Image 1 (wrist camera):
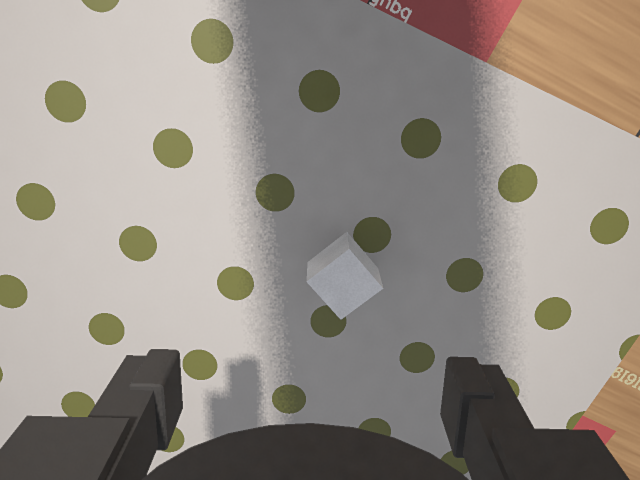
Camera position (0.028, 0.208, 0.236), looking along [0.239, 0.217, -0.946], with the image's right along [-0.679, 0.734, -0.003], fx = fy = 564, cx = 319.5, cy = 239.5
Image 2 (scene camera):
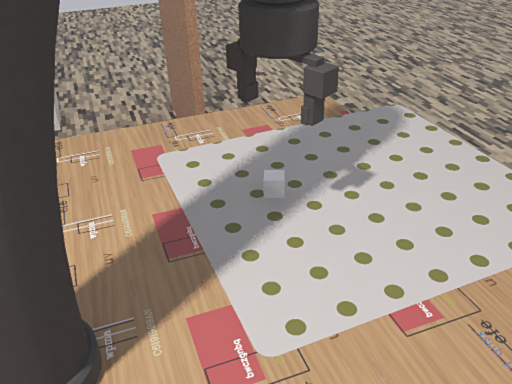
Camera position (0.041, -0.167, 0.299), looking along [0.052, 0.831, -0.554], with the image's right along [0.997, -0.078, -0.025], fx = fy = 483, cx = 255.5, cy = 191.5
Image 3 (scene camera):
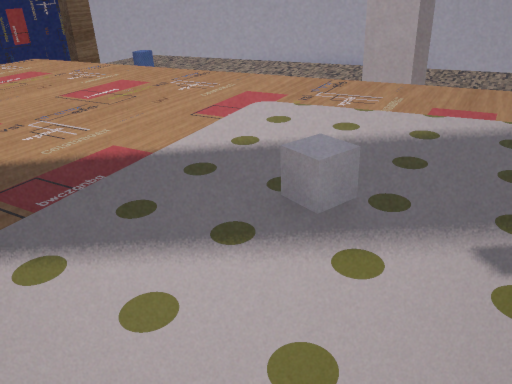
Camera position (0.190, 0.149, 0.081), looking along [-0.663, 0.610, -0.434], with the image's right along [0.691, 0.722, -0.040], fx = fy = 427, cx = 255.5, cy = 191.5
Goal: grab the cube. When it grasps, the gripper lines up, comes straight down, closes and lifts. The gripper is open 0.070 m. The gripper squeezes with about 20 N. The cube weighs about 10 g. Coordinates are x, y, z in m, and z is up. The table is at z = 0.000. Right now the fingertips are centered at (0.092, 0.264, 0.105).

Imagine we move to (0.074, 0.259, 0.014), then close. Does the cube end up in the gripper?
No

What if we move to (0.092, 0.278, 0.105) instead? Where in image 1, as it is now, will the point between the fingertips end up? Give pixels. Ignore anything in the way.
(351, 414)

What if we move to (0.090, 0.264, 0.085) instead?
(318, 341)

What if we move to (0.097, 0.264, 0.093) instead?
(301, 370)

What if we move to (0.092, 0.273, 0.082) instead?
(334, 357)
